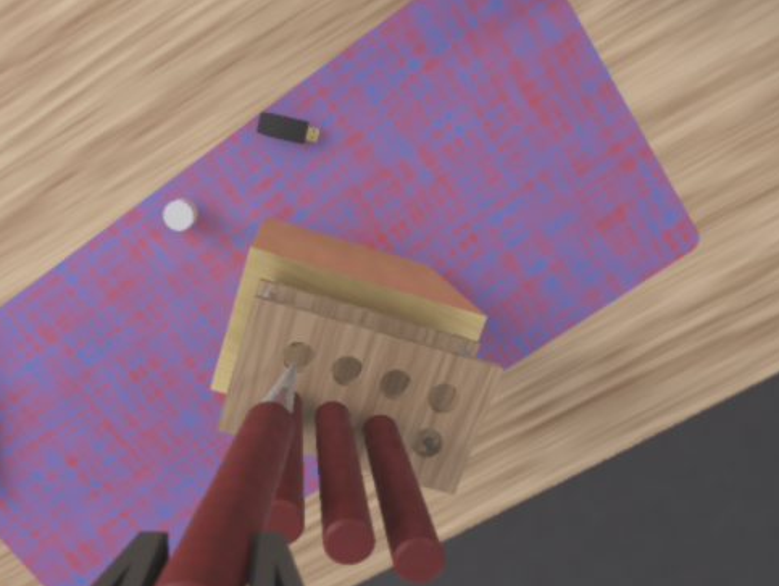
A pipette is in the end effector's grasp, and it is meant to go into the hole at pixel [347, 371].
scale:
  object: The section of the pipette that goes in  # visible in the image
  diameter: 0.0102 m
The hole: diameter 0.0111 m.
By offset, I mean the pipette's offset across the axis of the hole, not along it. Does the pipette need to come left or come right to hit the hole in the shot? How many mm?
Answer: Right, 17.4 mm
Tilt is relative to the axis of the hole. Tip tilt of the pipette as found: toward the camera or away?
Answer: As found, the tip is tilted 3° away from the camera.
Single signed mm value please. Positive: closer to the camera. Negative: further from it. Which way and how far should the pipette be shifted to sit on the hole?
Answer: -7.3
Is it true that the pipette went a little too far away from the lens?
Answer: No
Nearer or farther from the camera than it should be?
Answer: nearer
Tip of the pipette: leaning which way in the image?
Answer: Right
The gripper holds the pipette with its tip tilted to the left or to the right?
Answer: The tip is tilted to the right.
